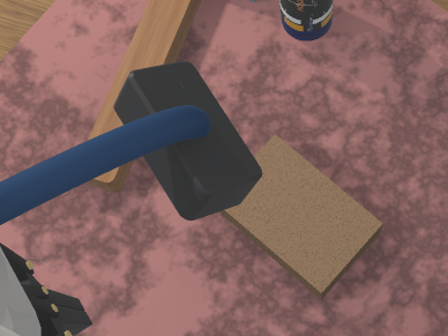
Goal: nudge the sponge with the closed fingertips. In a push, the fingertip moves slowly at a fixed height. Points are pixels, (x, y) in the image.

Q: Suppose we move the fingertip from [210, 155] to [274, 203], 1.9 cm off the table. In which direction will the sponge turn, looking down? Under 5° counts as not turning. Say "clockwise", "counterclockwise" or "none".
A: none
